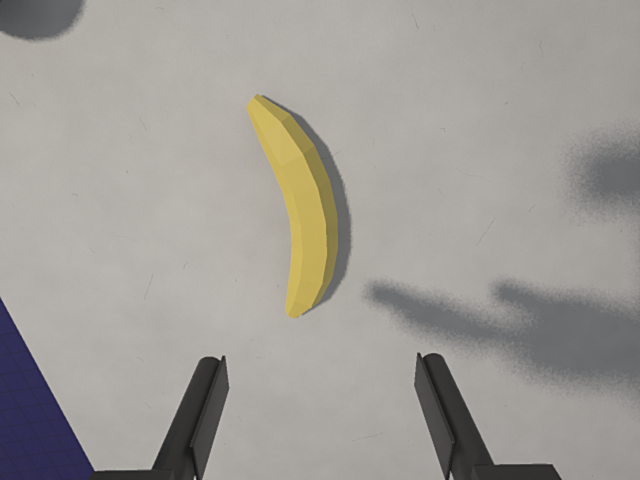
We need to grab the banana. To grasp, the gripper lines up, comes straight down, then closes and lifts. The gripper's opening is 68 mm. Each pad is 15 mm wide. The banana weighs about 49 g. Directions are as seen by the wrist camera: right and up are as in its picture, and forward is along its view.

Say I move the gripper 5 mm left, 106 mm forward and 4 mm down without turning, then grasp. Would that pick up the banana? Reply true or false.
false

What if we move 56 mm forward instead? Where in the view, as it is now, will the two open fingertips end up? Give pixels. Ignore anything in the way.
(254, 333) and (387, 331)

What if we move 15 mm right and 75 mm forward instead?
(287, 325) and (408, 323)

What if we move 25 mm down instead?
(227, 441) and (415, 438)

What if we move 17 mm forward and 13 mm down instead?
(237, 390) and (404, 387)

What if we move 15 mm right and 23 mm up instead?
(269, 307) and (457, 305)

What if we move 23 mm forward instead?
(240, 353) and (401, 350)

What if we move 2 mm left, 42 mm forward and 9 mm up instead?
(243, 322) and (387, 320)

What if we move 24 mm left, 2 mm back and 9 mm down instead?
(158, 399) and (349, 396)
